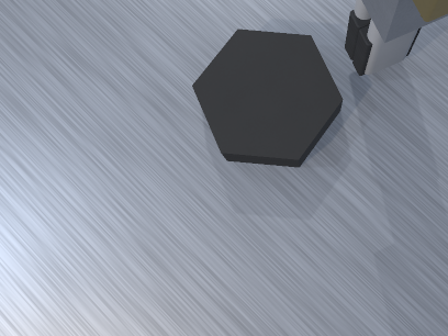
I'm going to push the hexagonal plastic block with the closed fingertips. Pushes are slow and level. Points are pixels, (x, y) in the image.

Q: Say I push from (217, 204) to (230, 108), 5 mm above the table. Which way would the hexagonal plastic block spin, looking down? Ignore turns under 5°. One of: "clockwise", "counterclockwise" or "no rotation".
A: clockwise
